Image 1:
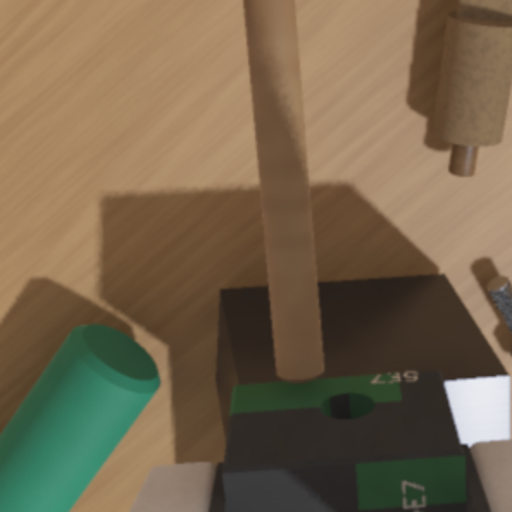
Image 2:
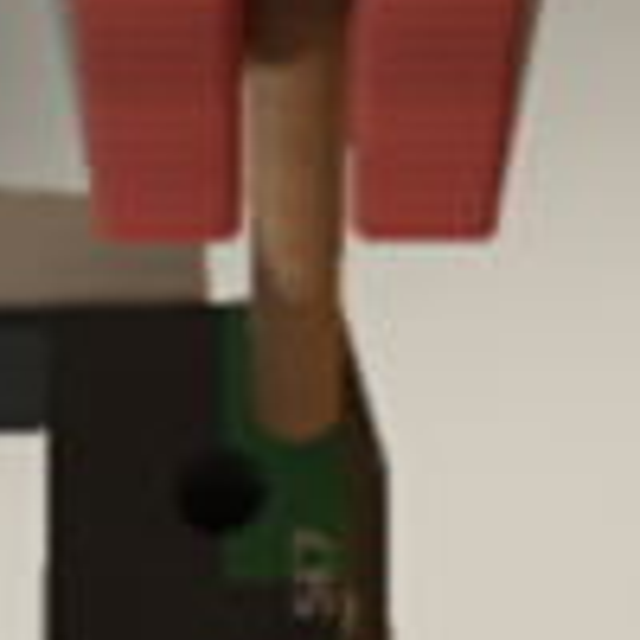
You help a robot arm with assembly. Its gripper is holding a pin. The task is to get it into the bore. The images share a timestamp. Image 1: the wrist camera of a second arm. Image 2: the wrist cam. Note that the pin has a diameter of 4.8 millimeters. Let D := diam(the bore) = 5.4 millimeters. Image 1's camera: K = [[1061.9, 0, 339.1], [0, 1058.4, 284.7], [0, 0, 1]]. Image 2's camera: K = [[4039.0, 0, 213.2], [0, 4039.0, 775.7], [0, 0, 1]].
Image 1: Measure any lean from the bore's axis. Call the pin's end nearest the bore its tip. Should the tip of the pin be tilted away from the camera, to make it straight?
Yes
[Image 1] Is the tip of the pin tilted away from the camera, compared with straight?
No
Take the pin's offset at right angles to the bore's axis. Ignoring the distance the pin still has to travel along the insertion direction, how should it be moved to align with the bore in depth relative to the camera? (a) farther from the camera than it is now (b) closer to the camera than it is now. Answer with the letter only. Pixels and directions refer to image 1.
b
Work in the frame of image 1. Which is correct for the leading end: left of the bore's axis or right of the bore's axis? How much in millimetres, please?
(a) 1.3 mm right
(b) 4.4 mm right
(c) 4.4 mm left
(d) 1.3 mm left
c
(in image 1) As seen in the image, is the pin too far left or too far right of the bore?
Too far left
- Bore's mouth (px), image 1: (347, 405)
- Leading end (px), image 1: (300, 376)
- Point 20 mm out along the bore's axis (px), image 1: (333, 212)
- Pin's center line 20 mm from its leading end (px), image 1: (284, 181)
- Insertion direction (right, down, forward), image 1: [0.07, 0.92, 0.38]
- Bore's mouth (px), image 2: (219, 491)
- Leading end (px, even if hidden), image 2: (296, 403)
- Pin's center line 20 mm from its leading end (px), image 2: (296, 254)
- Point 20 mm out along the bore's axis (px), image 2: (163, 352)
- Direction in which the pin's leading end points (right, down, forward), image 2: [0.02, 0.29, 0.96]
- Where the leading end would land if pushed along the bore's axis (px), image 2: (299, 412)
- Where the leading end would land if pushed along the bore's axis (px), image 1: (301, 388)
